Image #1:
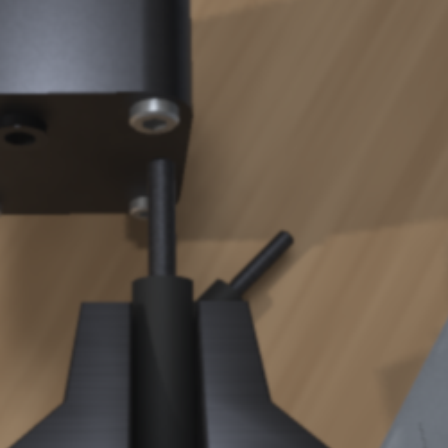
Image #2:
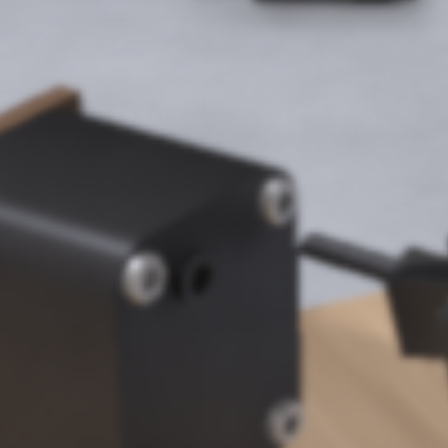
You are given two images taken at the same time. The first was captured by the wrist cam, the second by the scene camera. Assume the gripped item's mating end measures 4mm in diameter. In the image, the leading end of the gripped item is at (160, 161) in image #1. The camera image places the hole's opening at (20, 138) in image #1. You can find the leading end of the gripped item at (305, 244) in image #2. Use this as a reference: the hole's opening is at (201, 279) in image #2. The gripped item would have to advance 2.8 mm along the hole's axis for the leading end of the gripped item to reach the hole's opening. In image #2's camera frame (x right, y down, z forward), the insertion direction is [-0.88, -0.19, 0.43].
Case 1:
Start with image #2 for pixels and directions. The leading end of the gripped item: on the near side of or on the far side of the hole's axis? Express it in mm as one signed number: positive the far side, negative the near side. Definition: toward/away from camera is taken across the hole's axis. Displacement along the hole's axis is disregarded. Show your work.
Image #2: tip at (305, 244), hole at (201, 279)
Image #1: tip at (160, 161), hole at (20, 138)
Let g be the gap along the axis, d the offset away from image #2's camera, and s the offset downward in image #2
s ≈ -9.0 mm
In image #2 it looks 12.7 mm out along the axis: 0.82 g + 0.58 d + 0.01 s = 12.7
In image #1 it looks 20.2 mm across the axis (right is positive): 0.91 d - 0.41 s = 20.2
Solving: g = 2.8 mm, d = 18.1 mm
Answer: +18.1
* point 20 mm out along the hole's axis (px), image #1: (17, 273)
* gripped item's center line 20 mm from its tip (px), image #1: (162, 296)
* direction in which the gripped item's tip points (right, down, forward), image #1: [0.00, -0.98, 0.17]
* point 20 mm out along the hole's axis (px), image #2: (315, 313)
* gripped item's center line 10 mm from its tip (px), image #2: (361, 261)
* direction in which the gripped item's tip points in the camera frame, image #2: [-0.88, -0.21, 0.42]
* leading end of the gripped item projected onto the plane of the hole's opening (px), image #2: (290, 239)
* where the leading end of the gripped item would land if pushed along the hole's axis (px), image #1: (160, 142)
